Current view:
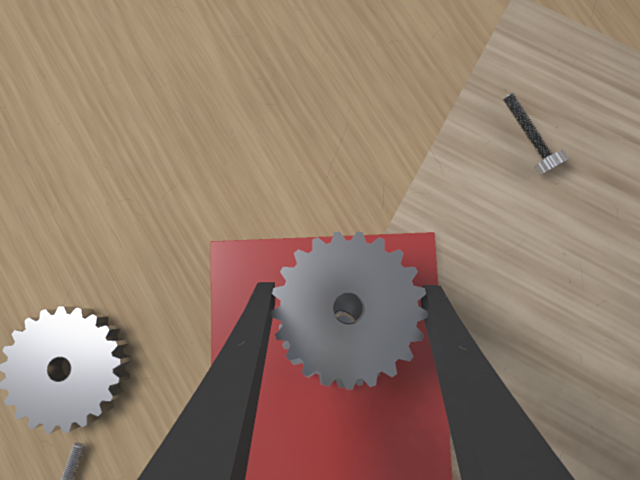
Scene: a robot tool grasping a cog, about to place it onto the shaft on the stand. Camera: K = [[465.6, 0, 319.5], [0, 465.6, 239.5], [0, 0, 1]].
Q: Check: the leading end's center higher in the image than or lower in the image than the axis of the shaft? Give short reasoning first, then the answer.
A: Leading end at (347, 307), shaft at (342, 326)
Gap along the axis ≈ 1.5 mm
Pushed straight on, it lands at (347, 307)
Its miss has a component of 18.3 px up in the image
Scale that way ≈ 2.67 px/mm
Offset = 18.3 / 2.67 = 6.9 mm
Answer: higher
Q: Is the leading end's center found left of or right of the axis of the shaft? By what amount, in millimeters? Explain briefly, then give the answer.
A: Leading end at (347, 307), shaft at (342, 326)
Gap along the axis ≈ 1.5 mm
Pushed straight on, it lands at (347, 307)
Its miss has a component of 5.1 px right
Scale that way ≈ 2.63 px/mm
Offset = 5.1 / 2.63 = 1.9 mm
Answer: right, 1.9 mm
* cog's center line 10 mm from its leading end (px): (348, 308)
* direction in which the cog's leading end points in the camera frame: [0.03, 0.13, 0.99]
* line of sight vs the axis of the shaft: 3°
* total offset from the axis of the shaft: 7.1 mm
